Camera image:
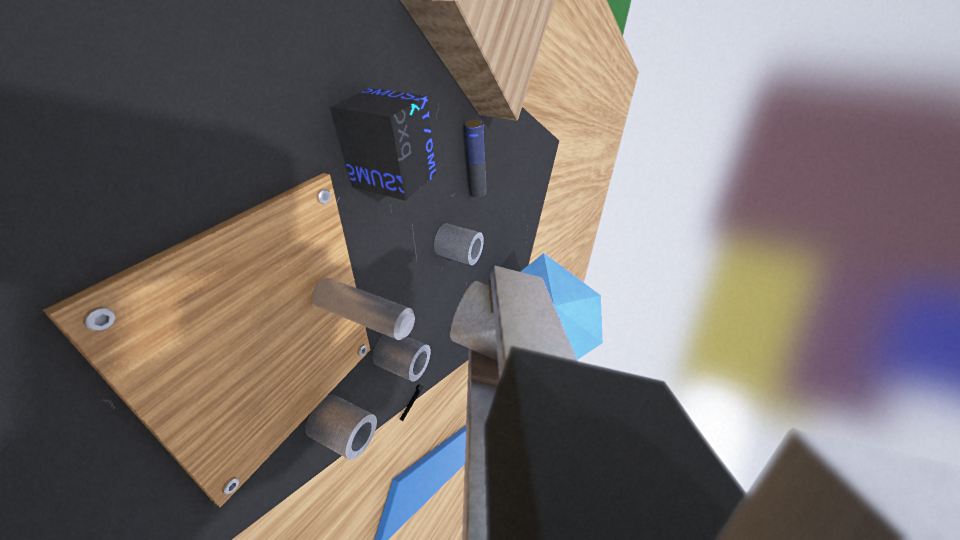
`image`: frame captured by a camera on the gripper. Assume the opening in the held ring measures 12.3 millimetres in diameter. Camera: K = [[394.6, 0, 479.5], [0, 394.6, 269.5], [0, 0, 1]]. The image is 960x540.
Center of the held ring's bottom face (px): [464, 310]
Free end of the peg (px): [407, 325]
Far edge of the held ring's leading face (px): [470, 314]
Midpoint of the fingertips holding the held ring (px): [504, 314]
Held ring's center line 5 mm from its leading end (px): [479, 317]
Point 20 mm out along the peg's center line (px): [459, 345]
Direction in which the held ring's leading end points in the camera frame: [-0.90, -0.35, 0.25]
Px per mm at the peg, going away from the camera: 1.4
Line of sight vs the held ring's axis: 76°
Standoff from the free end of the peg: 21 mm
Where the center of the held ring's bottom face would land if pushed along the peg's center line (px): [405, 289]
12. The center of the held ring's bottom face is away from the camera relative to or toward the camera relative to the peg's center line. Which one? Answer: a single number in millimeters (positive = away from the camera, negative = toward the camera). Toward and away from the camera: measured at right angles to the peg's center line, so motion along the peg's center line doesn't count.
-10
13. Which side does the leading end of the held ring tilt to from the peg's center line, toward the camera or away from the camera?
Toward
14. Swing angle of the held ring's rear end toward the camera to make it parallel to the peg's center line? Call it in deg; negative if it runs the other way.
+7
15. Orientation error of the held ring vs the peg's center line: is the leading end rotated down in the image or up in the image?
Up
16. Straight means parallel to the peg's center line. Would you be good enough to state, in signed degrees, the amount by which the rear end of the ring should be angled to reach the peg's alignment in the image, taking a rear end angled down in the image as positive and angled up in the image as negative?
-3°
